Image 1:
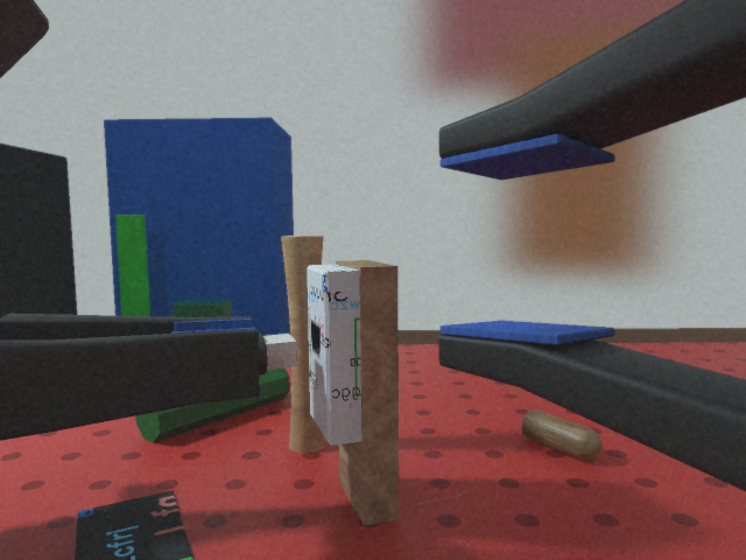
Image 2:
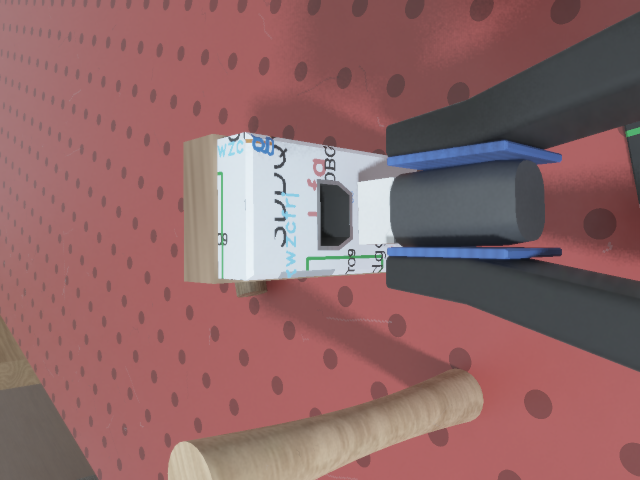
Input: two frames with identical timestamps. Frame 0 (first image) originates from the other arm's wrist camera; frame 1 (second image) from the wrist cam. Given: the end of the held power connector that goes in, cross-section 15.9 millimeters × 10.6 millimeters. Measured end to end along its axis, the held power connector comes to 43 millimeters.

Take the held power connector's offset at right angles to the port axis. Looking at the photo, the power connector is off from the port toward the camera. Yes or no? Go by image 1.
No

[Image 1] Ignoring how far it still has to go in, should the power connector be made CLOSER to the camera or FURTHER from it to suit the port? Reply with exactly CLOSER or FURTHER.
CLOSER

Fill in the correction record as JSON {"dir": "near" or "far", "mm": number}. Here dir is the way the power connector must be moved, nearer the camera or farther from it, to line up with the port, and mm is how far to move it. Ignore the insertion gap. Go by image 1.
{"dir": "near", "mm": 1}

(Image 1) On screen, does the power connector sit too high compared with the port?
No
